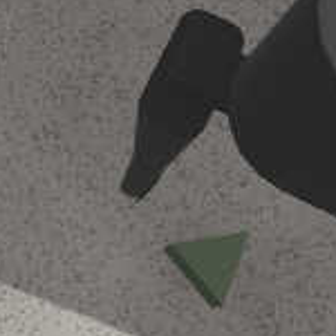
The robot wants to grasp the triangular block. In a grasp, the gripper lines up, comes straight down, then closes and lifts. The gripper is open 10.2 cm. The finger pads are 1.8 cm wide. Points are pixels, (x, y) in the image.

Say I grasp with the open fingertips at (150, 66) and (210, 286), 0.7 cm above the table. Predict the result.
A finger hits the triangular block on the way in.
